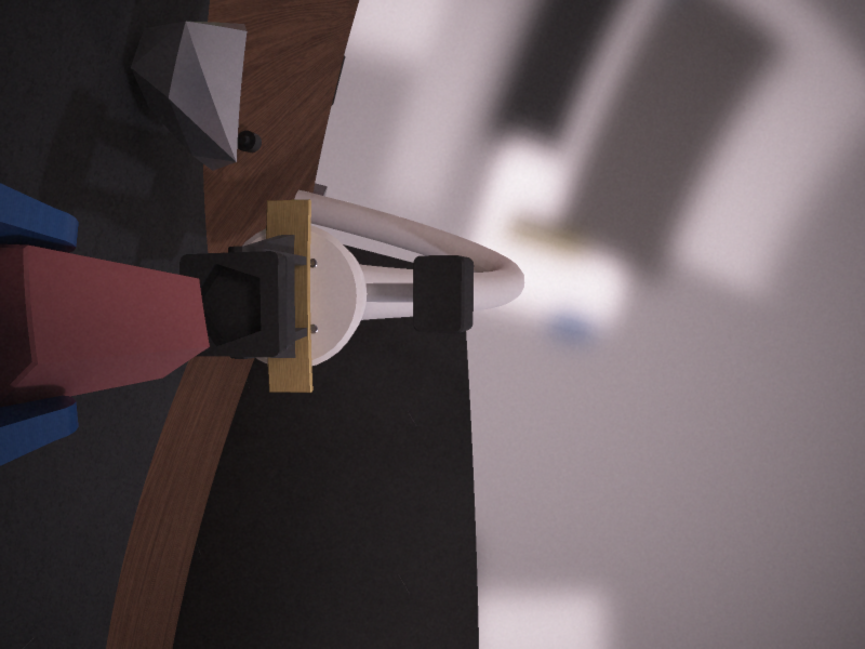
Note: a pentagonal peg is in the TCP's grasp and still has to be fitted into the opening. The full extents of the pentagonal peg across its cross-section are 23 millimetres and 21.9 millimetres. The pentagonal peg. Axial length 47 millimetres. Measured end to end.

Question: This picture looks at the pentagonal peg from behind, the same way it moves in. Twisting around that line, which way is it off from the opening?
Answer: Counterclockwise.
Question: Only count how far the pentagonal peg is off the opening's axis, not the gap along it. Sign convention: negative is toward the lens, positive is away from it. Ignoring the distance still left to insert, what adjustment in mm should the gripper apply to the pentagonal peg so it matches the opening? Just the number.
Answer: 0.8
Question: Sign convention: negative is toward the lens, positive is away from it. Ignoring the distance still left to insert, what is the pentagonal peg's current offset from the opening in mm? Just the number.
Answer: -0.8
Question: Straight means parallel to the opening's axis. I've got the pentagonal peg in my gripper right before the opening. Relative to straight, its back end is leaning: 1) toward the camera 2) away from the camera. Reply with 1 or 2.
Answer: 2
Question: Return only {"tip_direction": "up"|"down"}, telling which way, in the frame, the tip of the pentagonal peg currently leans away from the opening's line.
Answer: {"tip_direction": "down"}
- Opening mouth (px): (227,304)
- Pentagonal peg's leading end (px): (168,321)
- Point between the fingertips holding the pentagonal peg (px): (53,324)
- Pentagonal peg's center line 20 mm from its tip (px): (108,321)
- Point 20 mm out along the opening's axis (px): (201,308)
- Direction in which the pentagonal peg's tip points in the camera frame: [0.00, 0.00, 1.00]
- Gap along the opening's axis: 0.0412 m
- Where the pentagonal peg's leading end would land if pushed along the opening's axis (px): (230,310)
